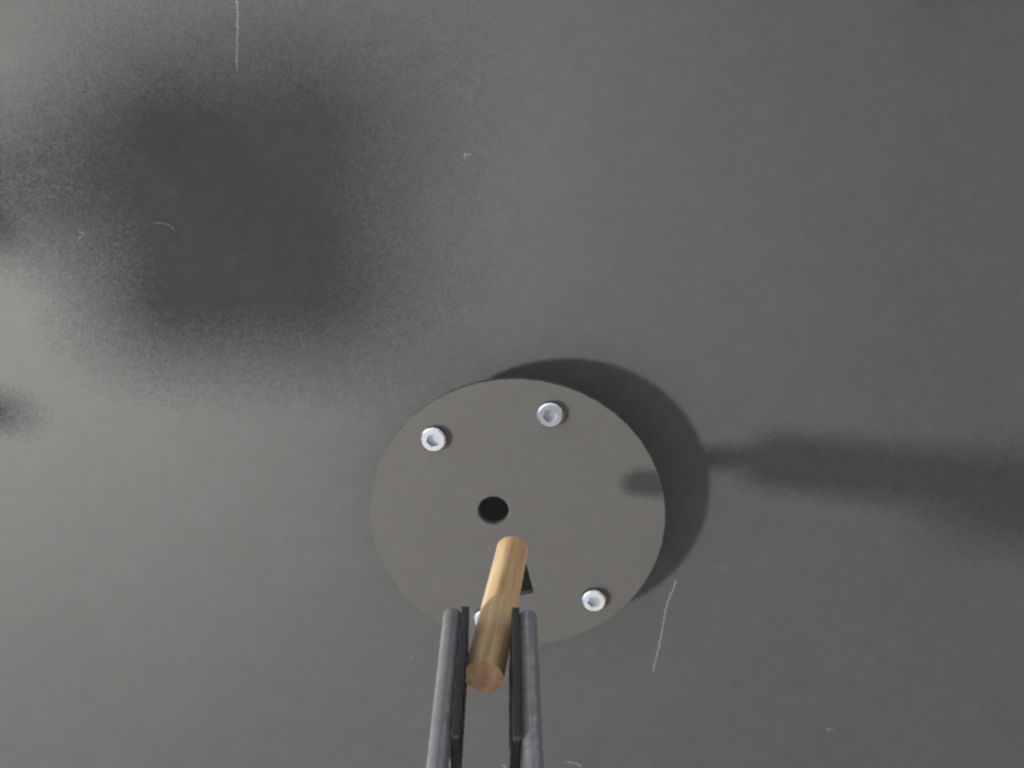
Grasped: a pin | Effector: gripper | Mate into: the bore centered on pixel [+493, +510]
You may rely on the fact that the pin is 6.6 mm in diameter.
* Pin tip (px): (512, 549)
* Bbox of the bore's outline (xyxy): [478, 497, 508, 524]
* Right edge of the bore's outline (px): (508, 512)
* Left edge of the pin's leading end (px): (497, 546)
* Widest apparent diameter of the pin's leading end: 31 px
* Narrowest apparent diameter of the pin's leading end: 26 px
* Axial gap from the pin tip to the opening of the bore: 30.5 mm
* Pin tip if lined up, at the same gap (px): (483, 577)
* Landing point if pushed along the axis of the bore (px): (518, 487)
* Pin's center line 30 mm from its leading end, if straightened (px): (504, 641)

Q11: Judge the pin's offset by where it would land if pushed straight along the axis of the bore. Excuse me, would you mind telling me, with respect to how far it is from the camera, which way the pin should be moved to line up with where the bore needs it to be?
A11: Farther from the camera

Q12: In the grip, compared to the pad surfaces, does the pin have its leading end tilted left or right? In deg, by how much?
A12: Right, 8°

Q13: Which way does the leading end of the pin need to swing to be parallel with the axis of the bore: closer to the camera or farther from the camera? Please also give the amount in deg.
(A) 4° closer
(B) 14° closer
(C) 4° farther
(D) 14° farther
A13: C

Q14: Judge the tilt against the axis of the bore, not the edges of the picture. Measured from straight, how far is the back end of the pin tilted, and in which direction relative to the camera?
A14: 4°, away from the camera

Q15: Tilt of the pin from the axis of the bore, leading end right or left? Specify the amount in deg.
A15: Right, 4°
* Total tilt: 6°
